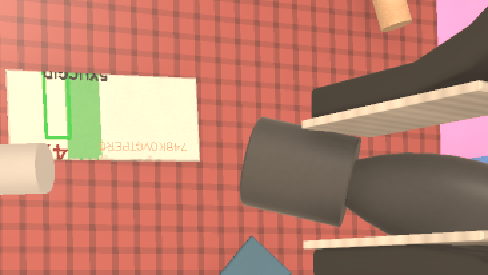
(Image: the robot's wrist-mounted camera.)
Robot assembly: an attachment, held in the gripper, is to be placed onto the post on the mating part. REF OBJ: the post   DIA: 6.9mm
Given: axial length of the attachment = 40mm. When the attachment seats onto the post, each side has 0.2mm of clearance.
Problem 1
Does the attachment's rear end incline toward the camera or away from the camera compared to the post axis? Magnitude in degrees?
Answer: Toward, 2°
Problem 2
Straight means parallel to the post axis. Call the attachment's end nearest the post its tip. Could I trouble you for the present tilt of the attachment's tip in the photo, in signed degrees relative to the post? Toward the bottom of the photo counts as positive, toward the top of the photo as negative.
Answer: -14°
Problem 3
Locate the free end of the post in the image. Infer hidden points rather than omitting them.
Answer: (45, 167)
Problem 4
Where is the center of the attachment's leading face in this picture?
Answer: (251, 160)
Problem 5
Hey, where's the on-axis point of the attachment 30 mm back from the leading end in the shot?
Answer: (480, 212)
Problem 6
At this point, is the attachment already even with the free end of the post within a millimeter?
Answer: No
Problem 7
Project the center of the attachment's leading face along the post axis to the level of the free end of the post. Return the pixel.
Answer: (45, 168)
